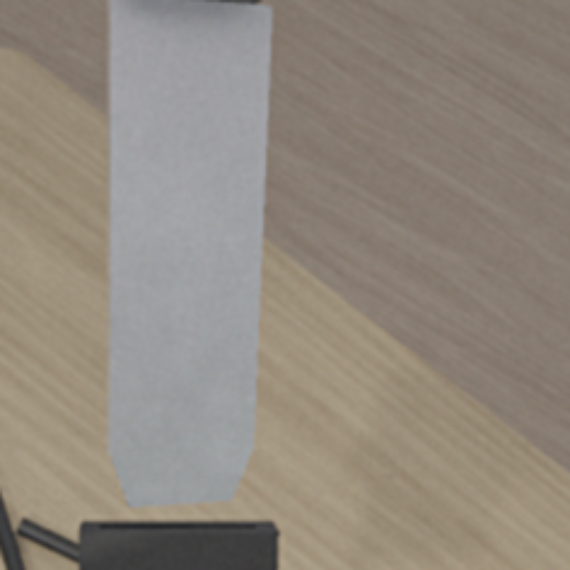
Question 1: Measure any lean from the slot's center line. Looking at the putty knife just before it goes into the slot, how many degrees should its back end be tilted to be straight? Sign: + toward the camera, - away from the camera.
-2°
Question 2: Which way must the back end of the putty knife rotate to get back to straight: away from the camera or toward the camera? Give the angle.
Away from the camera, 2°
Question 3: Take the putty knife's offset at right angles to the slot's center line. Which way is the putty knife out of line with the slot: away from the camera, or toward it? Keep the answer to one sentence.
It is out of line toward the camera.
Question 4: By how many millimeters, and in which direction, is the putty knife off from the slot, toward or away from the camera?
4.1 mm toward the camera
